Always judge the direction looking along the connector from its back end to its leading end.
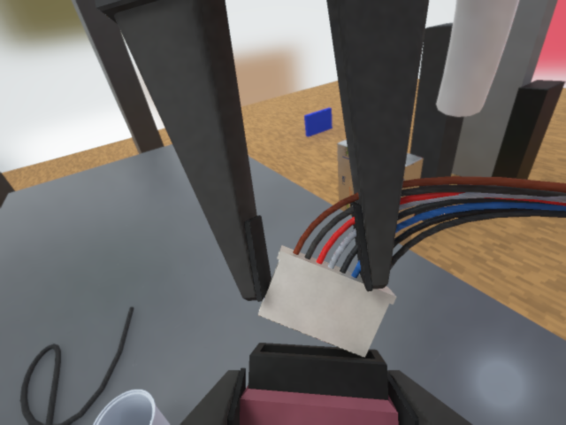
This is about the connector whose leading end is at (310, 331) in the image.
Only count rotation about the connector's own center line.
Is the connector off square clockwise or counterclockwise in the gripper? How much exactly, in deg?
7° counterclockwise
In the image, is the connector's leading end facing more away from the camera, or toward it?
away
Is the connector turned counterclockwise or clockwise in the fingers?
counterclockwise
